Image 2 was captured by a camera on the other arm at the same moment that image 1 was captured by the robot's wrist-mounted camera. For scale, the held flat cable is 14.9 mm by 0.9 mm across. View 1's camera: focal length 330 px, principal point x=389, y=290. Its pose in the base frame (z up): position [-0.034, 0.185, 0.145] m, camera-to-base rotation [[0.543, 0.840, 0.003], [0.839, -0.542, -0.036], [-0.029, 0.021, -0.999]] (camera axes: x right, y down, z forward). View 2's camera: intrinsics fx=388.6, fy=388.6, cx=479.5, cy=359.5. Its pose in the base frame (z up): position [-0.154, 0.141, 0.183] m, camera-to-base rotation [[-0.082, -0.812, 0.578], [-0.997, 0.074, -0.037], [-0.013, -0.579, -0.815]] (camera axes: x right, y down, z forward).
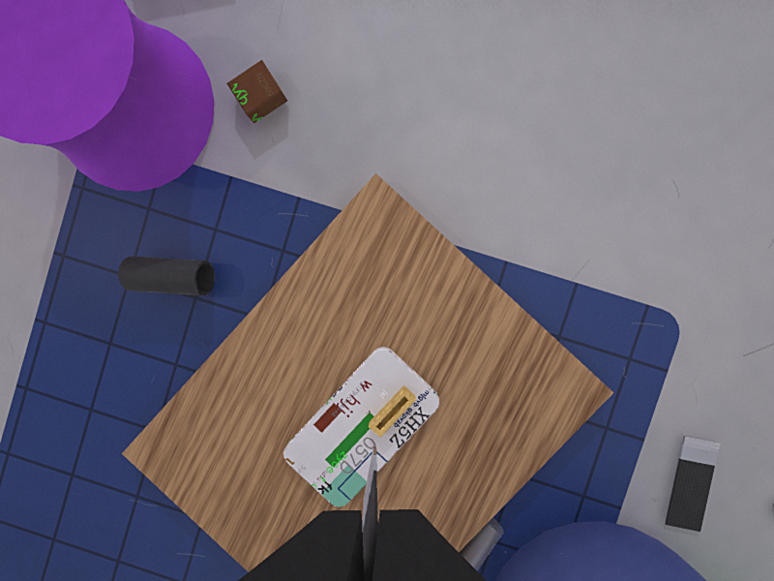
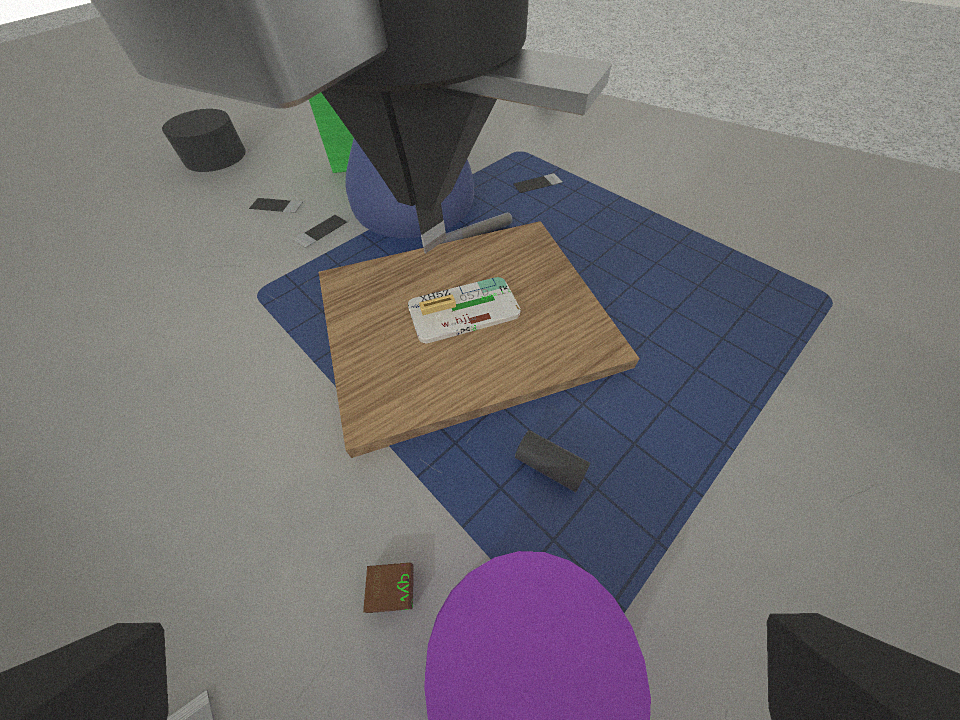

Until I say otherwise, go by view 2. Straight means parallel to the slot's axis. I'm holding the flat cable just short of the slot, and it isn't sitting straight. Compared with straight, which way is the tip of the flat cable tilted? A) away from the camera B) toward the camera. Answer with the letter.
B
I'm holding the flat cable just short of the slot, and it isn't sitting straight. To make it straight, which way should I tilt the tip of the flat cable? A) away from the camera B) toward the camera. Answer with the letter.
A
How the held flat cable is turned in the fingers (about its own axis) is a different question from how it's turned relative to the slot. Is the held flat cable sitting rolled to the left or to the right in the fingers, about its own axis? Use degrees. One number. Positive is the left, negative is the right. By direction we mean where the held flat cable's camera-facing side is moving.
+12
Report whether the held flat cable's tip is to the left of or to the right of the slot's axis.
right
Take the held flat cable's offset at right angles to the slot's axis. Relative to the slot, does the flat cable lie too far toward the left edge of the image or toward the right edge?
It lies too far toward the right edge.
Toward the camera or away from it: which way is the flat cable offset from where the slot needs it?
Toward
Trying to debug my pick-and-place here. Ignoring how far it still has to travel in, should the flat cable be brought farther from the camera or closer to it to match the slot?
Farther
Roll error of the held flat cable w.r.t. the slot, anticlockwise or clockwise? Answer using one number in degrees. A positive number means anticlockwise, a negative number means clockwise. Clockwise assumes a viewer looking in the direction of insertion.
+33
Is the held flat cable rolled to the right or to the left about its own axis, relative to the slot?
right
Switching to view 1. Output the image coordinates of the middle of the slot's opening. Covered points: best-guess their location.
x=392, y=413
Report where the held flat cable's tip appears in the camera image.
x=369, y=473
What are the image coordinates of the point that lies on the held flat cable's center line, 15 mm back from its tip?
x=369, y=518
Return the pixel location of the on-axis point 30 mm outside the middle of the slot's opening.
x=390, y=454
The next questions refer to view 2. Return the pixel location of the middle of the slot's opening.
x=437, y=301
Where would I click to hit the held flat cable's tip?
x=435, y=245
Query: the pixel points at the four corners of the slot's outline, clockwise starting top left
x=423, y=303, x=450, y=296, x=451, y=299, x=424, y=306
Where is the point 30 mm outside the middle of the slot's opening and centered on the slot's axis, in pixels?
x=431, y=261
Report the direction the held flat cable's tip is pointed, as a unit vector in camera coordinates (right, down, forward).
[0.06, 0.65, 0.76]
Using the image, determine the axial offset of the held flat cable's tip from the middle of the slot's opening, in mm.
42.3
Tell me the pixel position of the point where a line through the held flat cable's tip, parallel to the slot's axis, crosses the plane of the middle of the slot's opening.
x=443, y=305
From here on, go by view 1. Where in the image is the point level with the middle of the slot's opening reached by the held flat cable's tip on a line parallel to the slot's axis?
x=379, y=410
